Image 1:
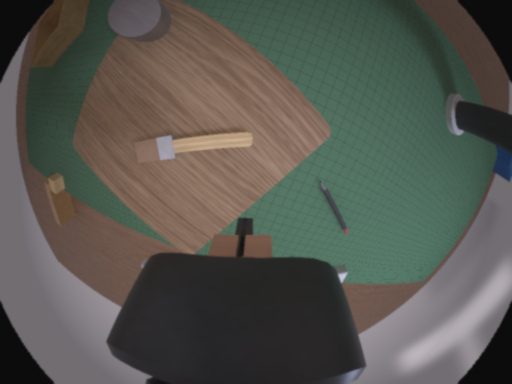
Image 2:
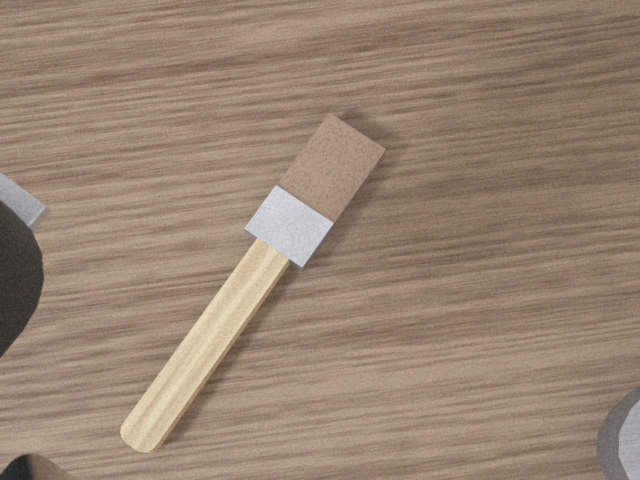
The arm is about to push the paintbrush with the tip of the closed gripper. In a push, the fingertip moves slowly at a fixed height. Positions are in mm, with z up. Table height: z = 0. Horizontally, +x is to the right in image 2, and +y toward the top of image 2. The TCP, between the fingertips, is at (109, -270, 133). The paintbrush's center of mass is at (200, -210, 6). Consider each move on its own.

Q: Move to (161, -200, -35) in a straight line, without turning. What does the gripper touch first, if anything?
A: The table

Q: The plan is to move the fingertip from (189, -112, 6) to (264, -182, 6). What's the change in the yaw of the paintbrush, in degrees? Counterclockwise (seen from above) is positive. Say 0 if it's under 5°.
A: -32

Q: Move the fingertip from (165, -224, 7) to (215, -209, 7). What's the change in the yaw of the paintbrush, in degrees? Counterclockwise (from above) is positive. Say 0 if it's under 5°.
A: 12

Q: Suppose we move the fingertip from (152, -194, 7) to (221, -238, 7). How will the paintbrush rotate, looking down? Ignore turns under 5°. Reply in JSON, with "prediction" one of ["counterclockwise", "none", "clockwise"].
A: {"prediction": "counterclockwise"}

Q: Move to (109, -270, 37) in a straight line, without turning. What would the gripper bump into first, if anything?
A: Nothing

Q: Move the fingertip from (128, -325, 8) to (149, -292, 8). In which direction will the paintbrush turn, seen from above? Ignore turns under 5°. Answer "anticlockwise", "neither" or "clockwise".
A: neither

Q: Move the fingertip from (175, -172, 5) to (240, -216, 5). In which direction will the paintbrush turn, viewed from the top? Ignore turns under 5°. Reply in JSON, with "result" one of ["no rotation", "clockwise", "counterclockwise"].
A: {"result": "clockwise"}

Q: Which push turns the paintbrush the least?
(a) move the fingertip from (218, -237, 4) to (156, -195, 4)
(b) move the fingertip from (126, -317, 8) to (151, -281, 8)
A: (b)

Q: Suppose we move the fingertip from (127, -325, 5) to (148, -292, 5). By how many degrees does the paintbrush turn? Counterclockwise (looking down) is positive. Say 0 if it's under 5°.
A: 0

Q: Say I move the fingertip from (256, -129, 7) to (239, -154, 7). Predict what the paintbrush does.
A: It slides along with almost no turn.

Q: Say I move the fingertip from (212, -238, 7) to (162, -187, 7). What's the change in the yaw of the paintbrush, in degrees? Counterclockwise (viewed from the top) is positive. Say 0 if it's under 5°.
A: -42

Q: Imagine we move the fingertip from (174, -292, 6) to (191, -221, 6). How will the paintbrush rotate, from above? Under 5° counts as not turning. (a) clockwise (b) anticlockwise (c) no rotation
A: a

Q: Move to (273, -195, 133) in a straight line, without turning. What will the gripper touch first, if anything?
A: Nothing
